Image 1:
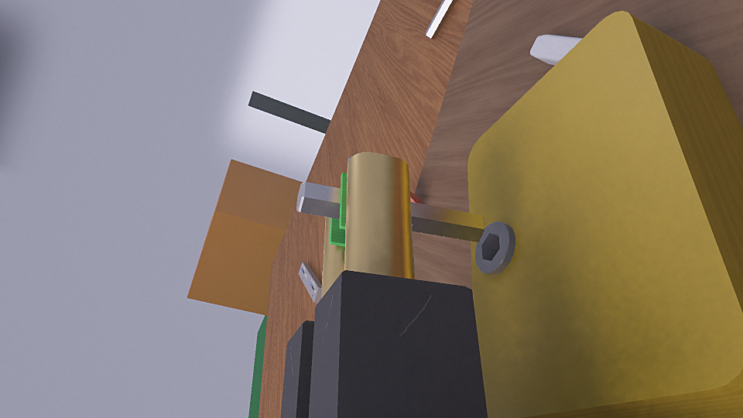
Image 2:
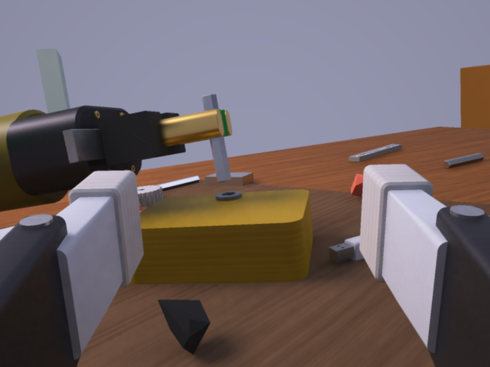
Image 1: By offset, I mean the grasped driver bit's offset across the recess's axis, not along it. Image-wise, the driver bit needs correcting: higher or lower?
Lower
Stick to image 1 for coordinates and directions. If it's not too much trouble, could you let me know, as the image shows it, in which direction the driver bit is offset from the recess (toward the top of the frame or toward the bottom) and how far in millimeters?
Toward the top of the frame, 4 mm
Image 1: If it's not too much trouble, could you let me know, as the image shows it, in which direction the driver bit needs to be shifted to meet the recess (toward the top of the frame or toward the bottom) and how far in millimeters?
Toward the bottom of the frame, 4 mm
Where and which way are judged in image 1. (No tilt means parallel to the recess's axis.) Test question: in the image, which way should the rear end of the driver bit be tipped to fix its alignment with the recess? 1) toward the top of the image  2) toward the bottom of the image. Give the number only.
1
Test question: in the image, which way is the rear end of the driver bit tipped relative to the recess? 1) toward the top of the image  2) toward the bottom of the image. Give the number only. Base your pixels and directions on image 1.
2
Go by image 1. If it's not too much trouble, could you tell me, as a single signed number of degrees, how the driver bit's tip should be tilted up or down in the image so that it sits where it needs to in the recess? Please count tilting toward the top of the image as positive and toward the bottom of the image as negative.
-7.3°
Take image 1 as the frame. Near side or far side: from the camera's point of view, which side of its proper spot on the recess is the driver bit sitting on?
Near side
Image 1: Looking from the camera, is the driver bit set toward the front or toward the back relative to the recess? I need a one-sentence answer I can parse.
It is set toward the front.
